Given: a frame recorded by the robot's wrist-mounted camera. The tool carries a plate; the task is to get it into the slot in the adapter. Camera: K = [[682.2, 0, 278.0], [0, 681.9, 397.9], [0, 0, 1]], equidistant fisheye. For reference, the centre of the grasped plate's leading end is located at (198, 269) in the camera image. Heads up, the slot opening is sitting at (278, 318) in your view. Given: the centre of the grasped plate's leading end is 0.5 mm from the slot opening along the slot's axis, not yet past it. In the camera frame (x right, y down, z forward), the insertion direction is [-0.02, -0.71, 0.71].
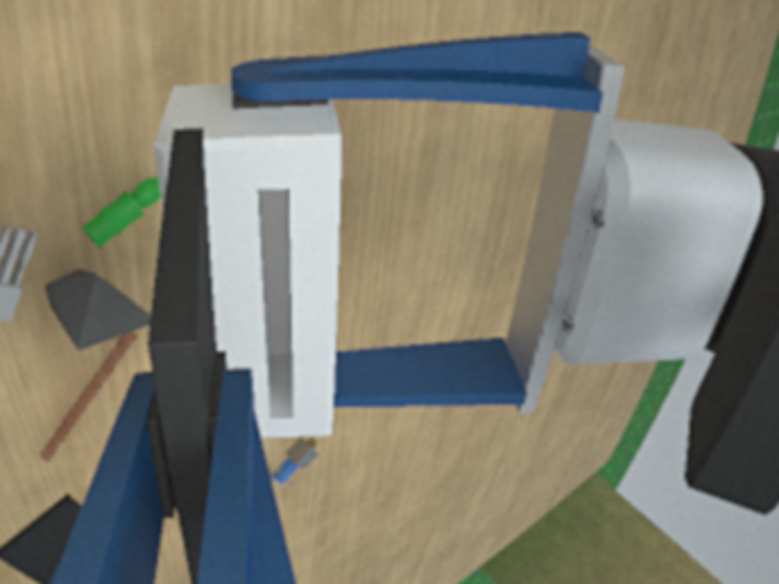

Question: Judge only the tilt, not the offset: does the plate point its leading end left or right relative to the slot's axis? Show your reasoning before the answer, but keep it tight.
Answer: Leading end at (198, 269)
50 mm back along its center line: (196, 444)
If it were straight, that would be at (178, 445)
The difference has a component of 18.4 px right
At about 6.18 px/mm, that's 18.4 / 6.18 = 3.0 mm
Its rear end leans asin(3.0 / 50) = 3° that way, so its leading end points left
=> Left
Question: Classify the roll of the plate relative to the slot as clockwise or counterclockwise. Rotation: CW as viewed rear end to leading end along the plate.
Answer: Clockwise
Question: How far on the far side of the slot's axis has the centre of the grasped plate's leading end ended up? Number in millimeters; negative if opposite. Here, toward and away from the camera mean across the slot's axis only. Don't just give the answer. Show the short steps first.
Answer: Leading end at (198, 269), slot at (278, 318)
Gap along the axis ≈ 0.5 mm
Pushed straight in, it lands at (198, 268)
Its miss has a component of 47.3 px toward the camera
Scale that way ≈ 3.63 px/mm
Offset = 47.3 / 3.63 = 13.0 mm
=> -13.0
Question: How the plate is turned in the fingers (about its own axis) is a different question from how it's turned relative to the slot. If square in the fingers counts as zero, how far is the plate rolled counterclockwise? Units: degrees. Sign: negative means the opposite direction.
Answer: -2
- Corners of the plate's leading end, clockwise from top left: (173, 128), (203, 126), (219, 380), (196, 381)
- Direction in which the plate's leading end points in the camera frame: [-0.08, -0.70, 0.71]
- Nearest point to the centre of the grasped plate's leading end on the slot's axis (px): (278, 319)
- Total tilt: 3°
